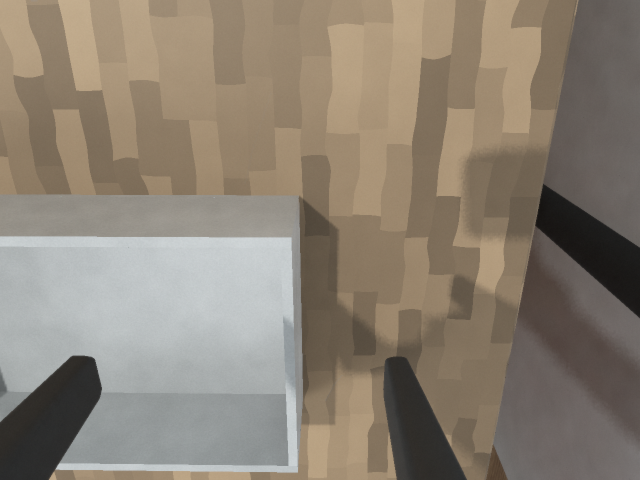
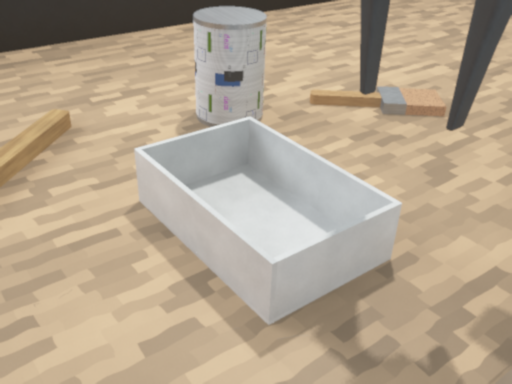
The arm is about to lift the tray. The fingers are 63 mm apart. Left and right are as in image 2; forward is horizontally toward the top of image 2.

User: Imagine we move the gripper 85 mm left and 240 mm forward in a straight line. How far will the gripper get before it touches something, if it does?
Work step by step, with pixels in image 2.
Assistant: Path of the gripper's tip: [408, 109] to [266, 11]
Height above the table: 116 mm to 116 mm
Nothing is in the way.
Answer: All the way
